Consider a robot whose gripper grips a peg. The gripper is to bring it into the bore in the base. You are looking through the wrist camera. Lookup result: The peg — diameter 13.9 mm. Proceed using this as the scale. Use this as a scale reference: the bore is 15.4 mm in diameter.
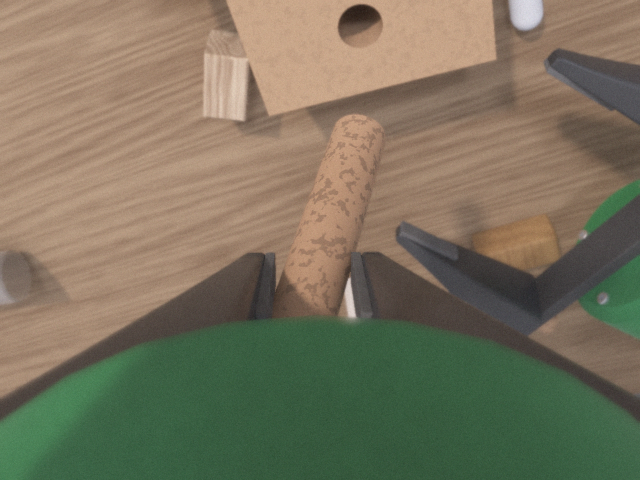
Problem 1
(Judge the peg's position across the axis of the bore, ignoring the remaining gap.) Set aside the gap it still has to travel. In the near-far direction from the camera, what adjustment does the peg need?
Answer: Move it farther from the camera.
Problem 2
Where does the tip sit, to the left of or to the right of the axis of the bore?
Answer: left
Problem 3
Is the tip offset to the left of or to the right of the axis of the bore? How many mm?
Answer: left, 4.0 mm
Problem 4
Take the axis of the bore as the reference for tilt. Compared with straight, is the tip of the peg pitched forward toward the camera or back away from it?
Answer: The tip is pitched forward toward the camera.
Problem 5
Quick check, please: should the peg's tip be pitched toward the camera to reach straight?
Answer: No
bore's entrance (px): (360, 26)
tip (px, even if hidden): (361, 130)
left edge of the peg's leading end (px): (342, 130)
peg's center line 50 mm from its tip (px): (311, 289)
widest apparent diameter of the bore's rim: 46 px
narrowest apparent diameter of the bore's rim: 43 px
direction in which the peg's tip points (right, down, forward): [0.26, -0.77, 0.58]
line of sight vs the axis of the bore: 23 degrees
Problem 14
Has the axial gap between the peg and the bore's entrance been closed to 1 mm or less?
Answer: no
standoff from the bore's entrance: 65.5 mm
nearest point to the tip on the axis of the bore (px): (376, 131)
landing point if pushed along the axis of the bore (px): (348, 26)
